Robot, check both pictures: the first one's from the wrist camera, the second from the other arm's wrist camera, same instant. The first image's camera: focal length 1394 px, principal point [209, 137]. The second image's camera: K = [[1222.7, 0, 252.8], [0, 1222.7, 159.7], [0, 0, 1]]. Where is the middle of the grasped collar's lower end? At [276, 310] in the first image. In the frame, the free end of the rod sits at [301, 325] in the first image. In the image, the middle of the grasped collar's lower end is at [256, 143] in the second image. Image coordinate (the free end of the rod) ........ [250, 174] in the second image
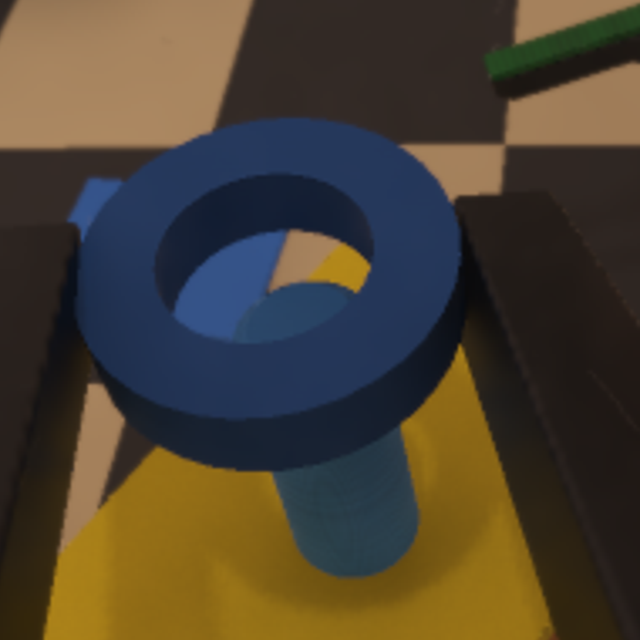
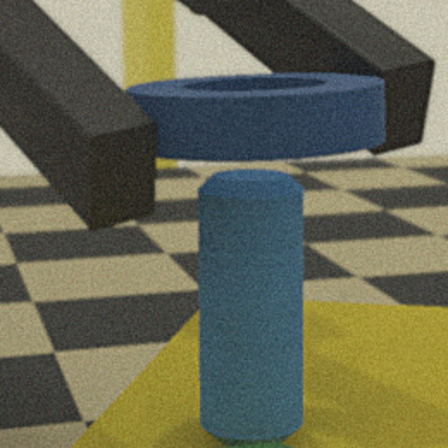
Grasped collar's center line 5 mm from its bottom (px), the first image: [268, 277]
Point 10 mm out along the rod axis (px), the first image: [282, 258]
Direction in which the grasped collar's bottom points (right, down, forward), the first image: [0.19, 0.71, 0.68]
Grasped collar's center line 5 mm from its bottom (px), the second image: [255, 107]
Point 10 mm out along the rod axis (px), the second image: [250, 103]
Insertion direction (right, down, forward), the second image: [0.00, 0.99, 0.15]
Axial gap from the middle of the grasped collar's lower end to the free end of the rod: 4.2 mm
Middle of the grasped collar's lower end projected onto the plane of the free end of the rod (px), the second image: [256, 172]
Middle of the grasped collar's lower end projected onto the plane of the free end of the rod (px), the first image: [284, 337]

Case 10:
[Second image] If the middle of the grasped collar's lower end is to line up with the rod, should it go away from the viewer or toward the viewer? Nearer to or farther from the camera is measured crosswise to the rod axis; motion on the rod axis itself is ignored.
Toward

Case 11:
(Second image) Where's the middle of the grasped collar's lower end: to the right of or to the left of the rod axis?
Right

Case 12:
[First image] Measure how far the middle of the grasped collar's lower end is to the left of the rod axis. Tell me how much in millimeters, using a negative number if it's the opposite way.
1.9

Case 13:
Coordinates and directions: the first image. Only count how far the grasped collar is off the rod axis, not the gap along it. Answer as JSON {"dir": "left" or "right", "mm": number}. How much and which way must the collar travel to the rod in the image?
{"dir": "right", "mm": 1.9}
